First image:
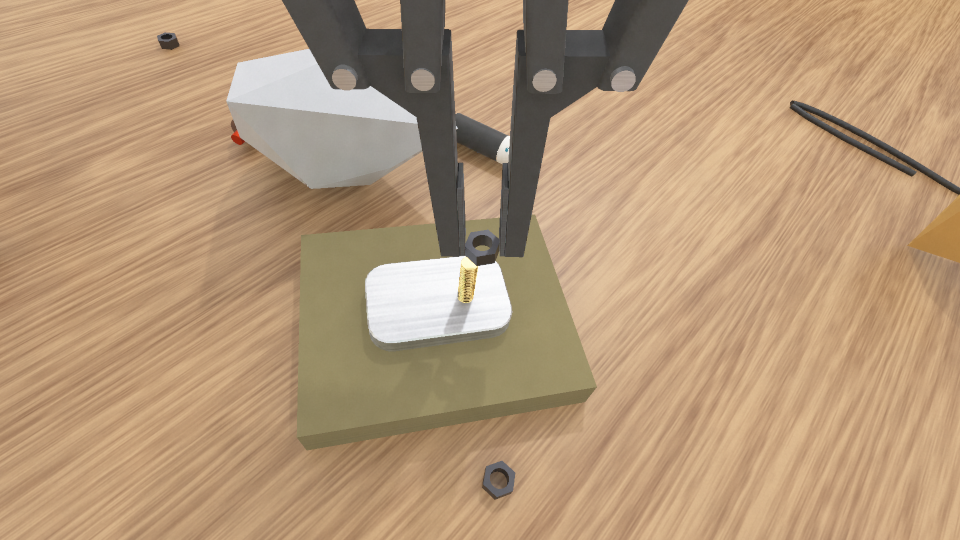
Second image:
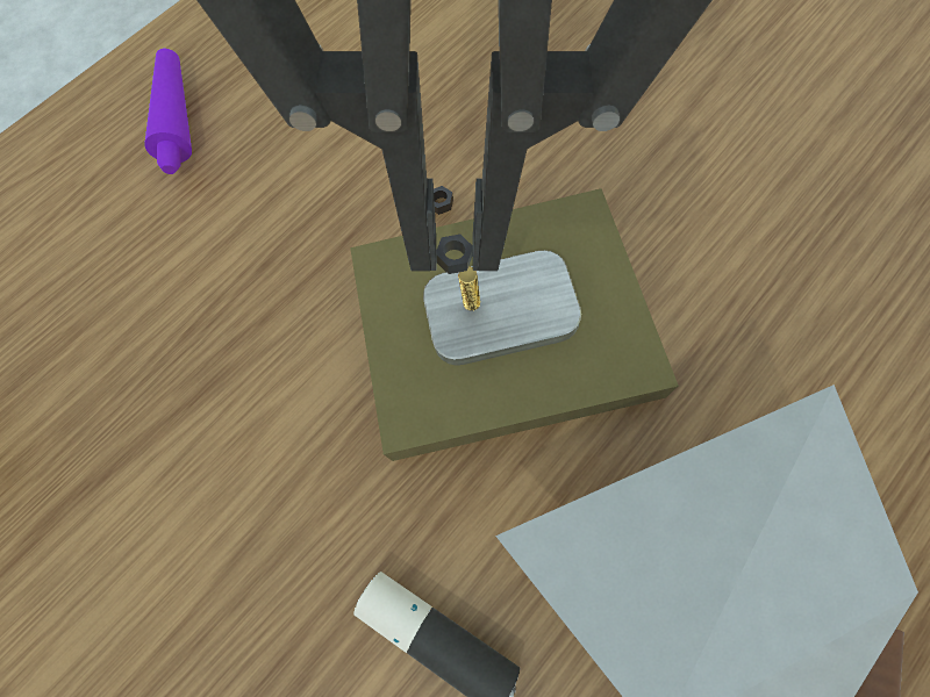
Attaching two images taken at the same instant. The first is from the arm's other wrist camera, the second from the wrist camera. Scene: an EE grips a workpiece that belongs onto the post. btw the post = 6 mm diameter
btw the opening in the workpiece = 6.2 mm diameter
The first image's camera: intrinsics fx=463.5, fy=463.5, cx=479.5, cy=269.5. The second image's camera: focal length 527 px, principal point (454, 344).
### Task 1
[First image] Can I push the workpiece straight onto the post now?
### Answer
No. Swing the workpiece's upper end 5 degrees to the right, pivoting on its lower end. Move the workpiece 3.5 mm to the left and 1.1 mm away from the viewer. Then guide it straight on.
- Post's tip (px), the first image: (469, 262)
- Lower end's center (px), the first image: (482, 253)
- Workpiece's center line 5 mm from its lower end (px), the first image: (482, 243)
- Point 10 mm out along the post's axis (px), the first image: (472, 243)
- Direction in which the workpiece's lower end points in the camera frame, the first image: [0.00, 0.59, 0.81]
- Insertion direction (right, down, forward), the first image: [-0.10, 0.58, 0.81]
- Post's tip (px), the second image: (467, 274)
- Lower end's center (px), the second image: (454, 259)
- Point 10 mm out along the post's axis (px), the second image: (465, 257)
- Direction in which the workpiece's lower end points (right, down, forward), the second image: [0.00, 0.36, 0.93]
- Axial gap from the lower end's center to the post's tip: 7.2 mm
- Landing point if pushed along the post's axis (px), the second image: (456, 270)
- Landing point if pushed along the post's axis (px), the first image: (480, 266)
